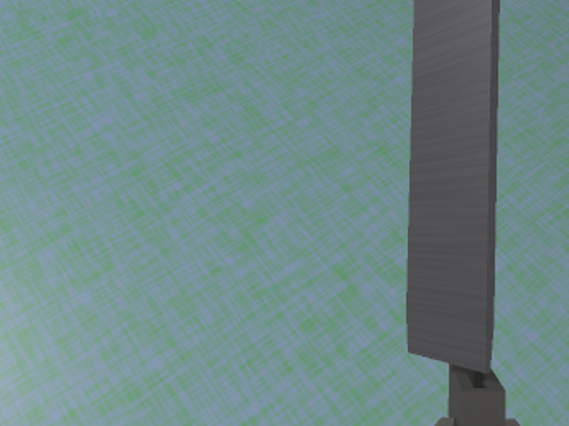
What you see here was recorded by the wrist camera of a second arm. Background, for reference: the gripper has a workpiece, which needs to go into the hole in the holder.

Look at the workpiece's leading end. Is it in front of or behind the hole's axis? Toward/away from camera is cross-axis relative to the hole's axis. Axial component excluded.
In front
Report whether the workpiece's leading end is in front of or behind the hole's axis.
In front
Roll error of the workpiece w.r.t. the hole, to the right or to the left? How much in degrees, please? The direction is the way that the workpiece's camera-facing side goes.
35 degrees right
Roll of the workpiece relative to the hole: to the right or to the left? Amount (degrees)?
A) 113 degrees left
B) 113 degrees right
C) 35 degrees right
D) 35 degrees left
C
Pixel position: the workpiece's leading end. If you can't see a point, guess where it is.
x=445, y=361
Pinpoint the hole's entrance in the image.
x=474, y=371
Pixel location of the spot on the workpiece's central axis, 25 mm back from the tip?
x=448, y=226
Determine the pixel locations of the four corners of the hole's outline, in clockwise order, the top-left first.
x=460, y=358, x=474, y=358, x=491, y=388, x=473, y=388
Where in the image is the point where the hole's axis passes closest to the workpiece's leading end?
x=474, y=357
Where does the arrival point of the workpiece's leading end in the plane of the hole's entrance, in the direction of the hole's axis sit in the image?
x=445, y=376
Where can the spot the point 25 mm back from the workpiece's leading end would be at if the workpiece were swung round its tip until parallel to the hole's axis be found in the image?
x=448, y=226
